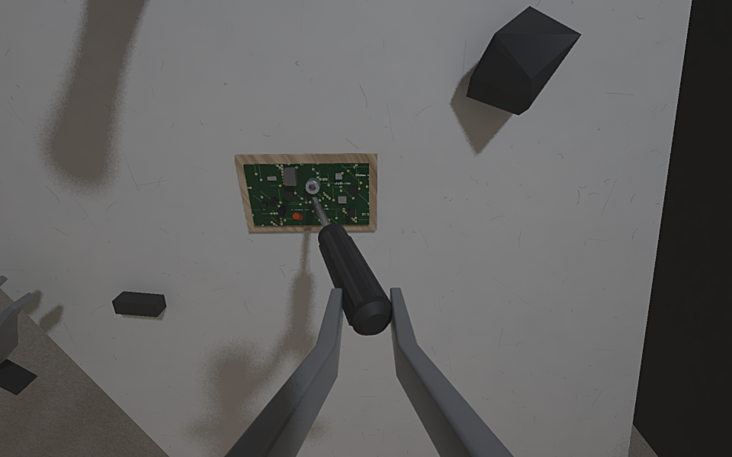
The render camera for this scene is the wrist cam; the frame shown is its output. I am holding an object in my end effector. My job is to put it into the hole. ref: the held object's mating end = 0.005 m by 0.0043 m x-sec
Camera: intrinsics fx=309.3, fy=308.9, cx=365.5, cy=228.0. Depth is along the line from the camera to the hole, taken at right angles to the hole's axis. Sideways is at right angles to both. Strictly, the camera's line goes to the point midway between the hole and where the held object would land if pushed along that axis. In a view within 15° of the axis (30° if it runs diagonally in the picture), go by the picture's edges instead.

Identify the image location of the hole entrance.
(312, 187)
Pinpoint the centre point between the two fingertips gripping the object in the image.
(366, 303)
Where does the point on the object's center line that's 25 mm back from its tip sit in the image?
(321, 214)
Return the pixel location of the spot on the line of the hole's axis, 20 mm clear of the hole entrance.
(307, 197)
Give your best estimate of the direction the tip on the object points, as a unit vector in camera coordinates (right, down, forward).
[-0.32, -0.43, 0.84]
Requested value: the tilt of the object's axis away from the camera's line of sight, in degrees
23
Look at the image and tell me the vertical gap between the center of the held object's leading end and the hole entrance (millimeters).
2.8
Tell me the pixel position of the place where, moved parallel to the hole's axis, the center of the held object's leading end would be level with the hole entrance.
(314, 198)
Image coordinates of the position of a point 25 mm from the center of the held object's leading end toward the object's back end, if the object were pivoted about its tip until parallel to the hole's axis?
(308, 214)
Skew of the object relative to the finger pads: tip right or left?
Left
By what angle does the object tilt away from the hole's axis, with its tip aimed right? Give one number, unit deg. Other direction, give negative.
-17
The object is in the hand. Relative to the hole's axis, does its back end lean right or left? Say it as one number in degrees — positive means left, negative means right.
-17
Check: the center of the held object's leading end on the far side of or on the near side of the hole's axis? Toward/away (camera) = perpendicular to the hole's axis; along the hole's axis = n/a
Far side
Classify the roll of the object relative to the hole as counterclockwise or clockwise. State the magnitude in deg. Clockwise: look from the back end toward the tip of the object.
Unclear from this view: probably between 13° clockwise and 22° counterclockwise. A closer look or another angle would help.
